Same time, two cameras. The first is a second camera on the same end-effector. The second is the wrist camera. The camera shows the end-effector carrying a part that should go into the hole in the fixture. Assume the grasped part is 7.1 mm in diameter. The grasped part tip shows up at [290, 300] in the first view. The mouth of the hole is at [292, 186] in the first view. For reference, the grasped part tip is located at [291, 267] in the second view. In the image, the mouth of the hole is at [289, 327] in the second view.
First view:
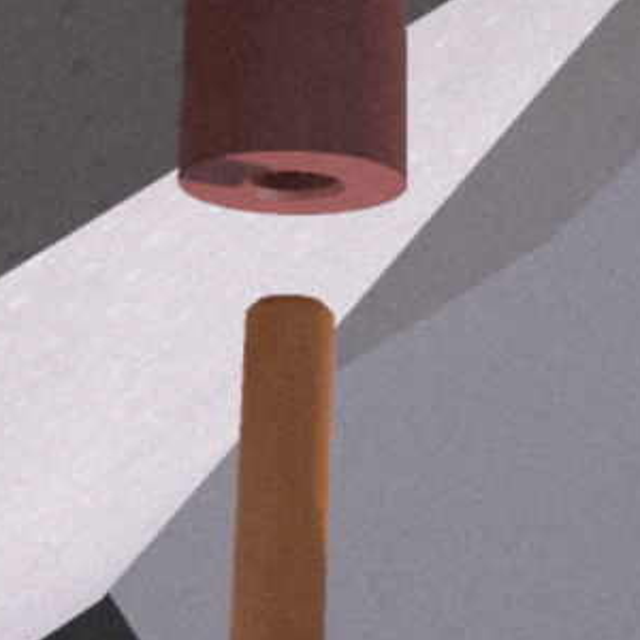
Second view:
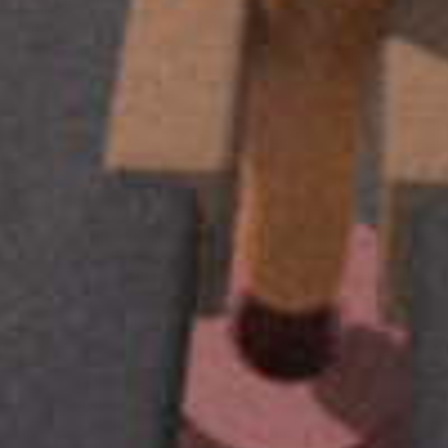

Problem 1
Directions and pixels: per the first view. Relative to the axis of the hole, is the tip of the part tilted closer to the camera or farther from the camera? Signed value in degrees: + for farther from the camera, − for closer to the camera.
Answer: 1
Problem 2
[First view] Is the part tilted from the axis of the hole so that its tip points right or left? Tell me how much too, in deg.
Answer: 1° right
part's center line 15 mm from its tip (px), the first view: [282, 492]
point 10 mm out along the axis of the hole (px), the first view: [290, 307]
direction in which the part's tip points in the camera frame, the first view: [0.04, -0.96, 0.27]
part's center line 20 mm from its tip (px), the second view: [305, 132]
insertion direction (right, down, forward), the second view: [-0.01, 0.61, 0.79]
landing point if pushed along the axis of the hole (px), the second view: [289, 325]
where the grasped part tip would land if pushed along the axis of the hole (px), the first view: [292, 186]
